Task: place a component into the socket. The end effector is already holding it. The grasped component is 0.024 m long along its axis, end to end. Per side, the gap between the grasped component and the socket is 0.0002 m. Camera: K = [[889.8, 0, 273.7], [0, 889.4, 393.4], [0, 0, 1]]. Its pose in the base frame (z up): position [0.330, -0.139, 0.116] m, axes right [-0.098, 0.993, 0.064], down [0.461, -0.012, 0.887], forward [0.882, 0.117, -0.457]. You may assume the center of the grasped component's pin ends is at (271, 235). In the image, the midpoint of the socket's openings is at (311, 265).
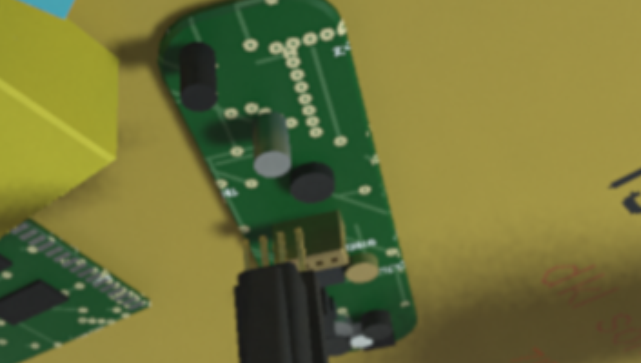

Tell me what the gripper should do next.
Tilt the component's tail end 2.8 degrees nearer to the camera, pivoting on its leading end. Shift the component 6 mm to the right and 24 mm further from the camera. Then slide it straight in.
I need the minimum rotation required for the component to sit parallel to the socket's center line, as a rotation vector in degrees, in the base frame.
[1, -3, 0]
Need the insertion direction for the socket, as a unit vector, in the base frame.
[0.00, 0.00, -1.00]
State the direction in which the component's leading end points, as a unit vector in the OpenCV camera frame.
[-0.08, -0.91, 0.41]
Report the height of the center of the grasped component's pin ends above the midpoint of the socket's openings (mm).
12
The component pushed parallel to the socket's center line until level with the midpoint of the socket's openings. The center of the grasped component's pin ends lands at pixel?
(266, 171)
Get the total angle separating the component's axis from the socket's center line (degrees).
2.9
